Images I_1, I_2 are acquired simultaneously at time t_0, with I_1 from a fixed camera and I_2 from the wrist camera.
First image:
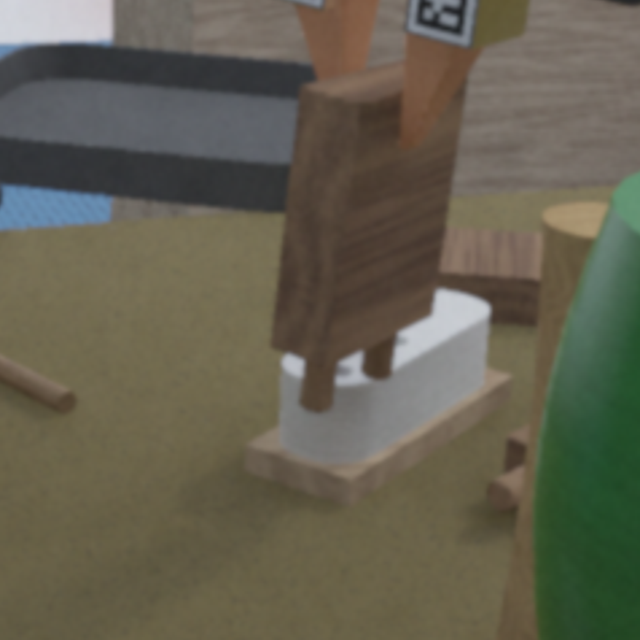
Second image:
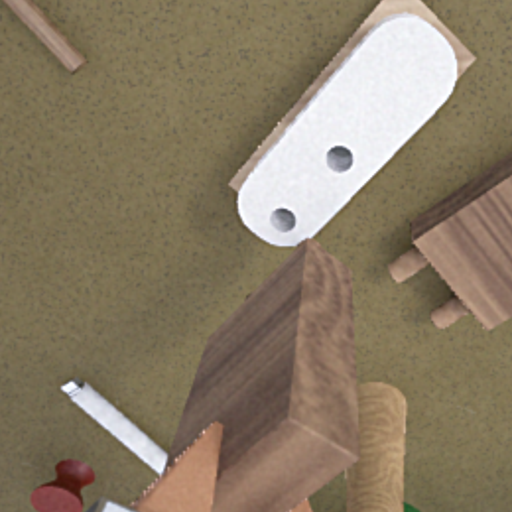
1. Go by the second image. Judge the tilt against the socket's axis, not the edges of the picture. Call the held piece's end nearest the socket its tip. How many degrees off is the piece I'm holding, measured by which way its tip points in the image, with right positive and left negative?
-4°

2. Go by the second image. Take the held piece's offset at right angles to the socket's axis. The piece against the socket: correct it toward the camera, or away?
toward the camera

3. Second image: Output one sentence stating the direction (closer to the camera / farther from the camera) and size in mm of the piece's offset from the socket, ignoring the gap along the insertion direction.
The piece is 30 mm farther from the camera.

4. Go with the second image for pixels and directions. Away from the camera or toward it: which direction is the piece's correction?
Toward the camera.
